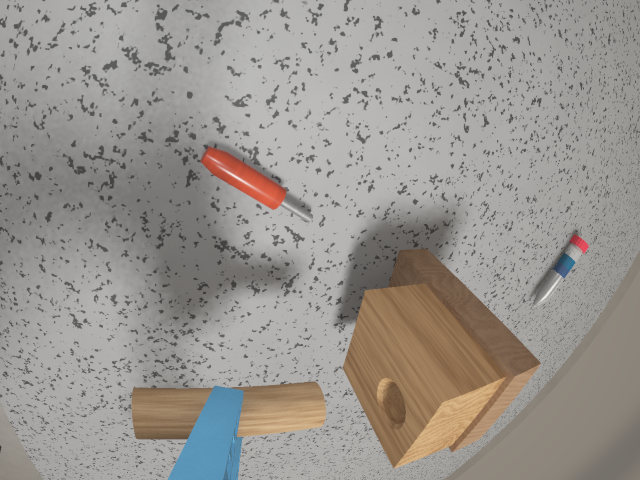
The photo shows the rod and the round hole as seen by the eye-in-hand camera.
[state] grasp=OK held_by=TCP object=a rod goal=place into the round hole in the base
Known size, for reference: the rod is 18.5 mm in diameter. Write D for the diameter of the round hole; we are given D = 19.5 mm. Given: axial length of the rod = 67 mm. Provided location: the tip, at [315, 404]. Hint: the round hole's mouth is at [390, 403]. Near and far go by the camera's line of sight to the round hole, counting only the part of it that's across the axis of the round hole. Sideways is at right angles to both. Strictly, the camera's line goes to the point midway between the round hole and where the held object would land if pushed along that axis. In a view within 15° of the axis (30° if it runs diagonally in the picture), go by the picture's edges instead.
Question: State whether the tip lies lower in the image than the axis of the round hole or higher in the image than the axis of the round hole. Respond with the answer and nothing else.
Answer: Higher

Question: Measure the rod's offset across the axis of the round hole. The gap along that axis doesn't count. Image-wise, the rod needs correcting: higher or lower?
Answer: Lower

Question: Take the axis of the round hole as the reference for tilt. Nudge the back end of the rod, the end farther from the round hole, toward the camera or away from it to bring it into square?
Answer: Away from it

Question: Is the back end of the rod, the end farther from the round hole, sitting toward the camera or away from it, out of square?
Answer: Toward the camera

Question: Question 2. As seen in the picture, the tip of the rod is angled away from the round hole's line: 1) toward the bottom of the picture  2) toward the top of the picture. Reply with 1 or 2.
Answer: 1

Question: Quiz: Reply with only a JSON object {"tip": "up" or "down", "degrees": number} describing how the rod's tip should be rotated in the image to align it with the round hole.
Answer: {"tip": "up", "degrees": 3}
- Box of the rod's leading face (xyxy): [307, 381, 325, 426]
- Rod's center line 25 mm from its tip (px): [252, 410]
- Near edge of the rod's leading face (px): [325, 401]
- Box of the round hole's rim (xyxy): [379, 382, 403, 425]
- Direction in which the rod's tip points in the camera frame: [0.92, 0.06, 0.40]
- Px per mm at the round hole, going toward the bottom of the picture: 2.3
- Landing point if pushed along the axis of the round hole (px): [387, 388]
